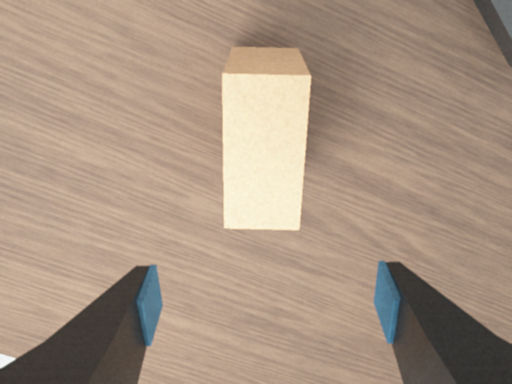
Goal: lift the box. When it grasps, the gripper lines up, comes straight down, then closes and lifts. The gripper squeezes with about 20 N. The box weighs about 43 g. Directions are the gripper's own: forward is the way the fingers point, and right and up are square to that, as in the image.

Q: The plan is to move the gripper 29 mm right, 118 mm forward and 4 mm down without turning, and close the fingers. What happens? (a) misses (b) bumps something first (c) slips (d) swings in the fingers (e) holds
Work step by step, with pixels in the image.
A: Open fingertips: (258, 150) and (377, 148)
Their height above the table: 22 mm
Way in: a finger hits the box at (255, 202).
Answer: b

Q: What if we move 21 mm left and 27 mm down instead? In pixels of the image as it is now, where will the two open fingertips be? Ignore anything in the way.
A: (107, 350) and (303, 348)

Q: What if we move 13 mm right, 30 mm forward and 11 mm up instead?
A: (209, 205) and (395, 201)

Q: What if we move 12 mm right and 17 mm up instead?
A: (194, 235) and (423, 231)
